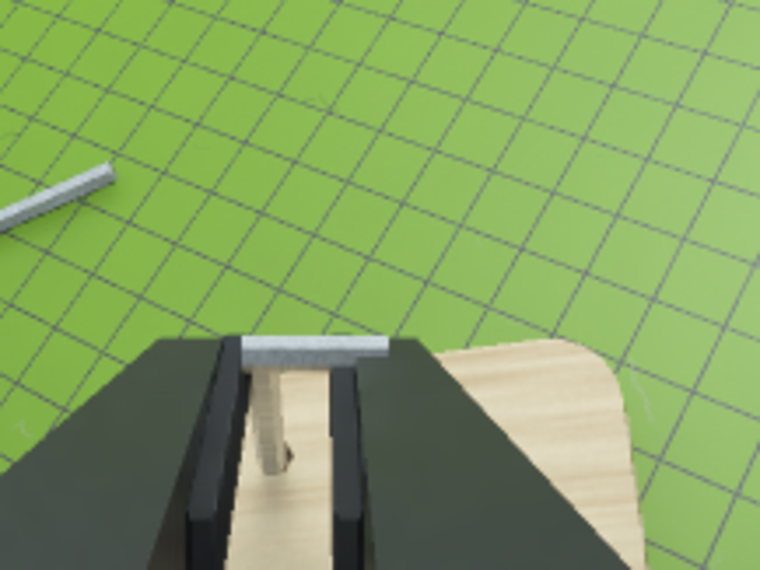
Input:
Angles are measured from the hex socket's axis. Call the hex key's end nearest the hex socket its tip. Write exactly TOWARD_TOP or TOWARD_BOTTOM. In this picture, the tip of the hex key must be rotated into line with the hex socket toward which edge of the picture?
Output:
TOWARD_BOTTOM
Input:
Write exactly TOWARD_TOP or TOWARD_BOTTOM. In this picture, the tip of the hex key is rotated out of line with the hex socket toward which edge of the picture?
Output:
TOWARD_TOP
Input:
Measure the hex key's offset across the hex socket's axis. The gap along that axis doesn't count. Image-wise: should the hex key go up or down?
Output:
Up
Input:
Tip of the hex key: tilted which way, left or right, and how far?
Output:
17° to the left
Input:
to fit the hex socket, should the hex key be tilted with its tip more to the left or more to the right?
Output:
right
